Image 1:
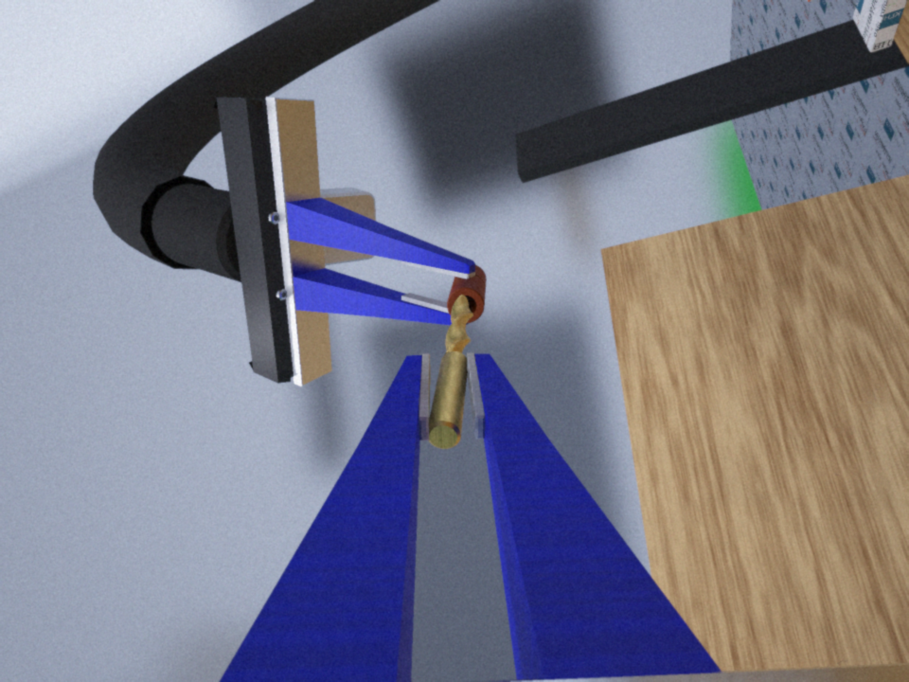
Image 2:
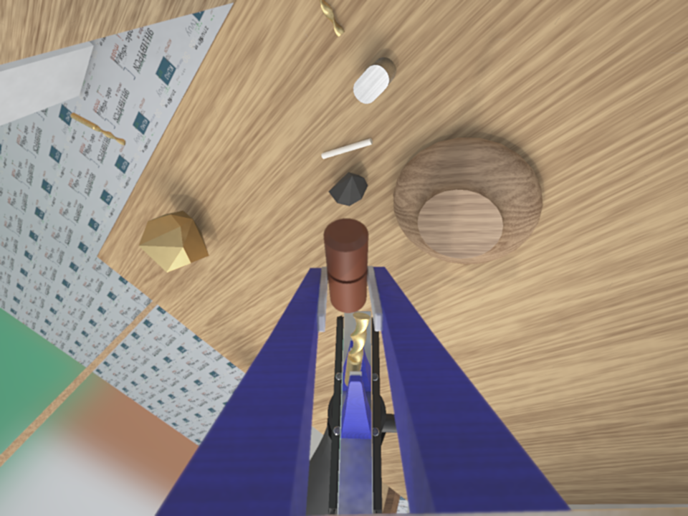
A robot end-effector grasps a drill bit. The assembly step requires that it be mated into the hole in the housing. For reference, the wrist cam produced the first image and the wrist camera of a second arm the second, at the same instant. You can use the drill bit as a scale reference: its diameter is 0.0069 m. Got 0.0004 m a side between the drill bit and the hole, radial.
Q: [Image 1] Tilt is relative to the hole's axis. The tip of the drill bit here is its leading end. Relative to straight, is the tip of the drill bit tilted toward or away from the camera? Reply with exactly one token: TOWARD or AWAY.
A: TOWARD

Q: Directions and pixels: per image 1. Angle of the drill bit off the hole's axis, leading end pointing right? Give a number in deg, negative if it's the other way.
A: -1

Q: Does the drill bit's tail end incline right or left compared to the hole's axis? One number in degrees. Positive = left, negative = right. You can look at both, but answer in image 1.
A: -1

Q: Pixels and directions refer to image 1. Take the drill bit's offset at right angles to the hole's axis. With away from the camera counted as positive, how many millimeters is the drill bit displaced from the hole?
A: -4.6 mm

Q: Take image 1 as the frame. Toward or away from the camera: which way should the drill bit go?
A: Away from the camera
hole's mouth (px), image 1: [465, 305]
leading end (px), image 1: [463, 304]
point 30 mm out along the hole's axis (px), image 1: [459, 339]
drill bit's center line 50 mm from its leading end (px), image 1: [450, 388]
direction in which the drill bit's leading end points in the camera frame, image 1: [0.07, -0.44, 0.89]
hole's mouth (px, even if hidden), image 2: [348, 297]
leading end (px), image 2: [361, 316]
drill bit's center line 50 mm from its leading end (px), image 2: [353, 367]
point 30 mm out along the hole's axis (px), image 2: [349, 336]
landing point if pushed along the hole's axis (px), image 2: [361, 297]
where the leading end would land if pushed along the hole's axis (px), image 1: [466, 292]

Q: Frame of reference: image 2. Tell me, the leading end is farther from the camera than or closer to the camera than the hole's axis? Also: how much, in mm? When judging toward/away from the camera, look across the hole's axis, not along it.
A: 0.0 mm
